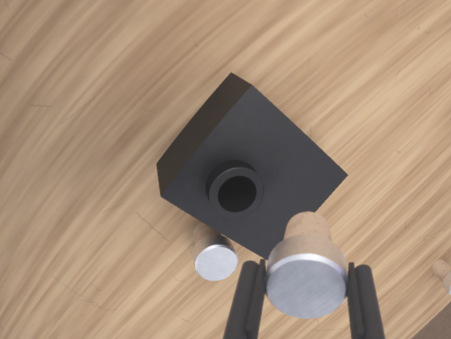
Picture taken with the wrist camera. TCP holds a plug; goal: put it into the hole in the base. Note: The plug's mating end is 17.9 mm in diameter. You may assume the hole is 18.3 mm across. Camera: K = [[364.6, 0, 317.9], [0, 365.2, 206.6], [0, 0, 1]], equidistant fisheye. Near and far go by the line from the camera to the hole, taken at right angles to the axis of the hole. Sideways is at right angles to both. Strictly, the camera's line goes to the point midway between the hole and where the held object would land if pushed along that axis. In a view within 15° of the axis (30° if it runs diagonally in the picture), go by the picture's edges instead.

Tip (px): (308, 231)
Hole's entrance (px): (237, 194)
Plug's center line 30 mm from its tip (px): (306, 282)
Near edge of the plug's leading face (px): (298, 213)
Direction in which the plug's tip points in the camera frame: [-0.01, -0.46, 0.89]
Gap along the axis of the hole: 41.4 mm
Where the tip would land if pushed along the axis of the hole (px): (271, 185)
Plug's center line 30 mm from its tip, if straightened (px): (347, 280)
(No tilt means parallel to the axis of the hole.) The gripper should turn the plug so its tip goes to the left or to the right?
So the tip goes to the left.
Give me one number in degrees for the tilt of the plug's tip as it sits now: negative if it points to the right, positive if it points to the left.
-21°
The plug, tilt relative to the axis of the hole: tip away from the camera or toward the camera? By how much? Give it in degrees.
Away, 15°
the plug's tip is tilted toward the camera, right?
no
